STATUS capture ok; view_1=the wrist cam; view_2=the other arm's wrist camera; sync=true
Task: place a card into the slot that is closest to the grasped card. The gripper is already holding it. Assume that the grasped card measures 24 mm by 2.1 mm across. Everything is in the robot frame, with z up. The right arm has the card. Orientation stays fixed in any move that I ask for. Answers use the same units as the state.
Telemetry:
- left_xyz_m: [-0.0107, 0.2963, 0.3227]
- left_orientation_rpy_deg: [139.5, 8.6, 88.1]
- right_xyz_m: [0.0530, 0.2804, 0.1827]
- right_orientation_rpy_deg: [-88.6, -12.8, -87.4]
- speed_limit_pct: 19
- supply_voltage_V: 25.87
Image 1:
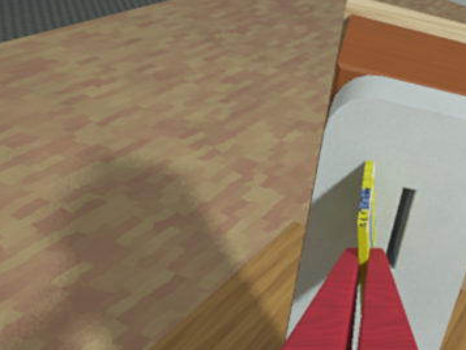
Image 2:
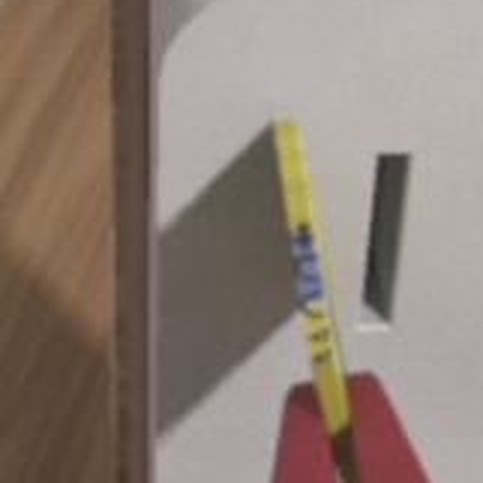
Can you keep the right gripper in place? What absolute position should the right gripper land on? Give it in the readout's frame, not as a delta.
[0.0530, 0.2804, 0.1827]
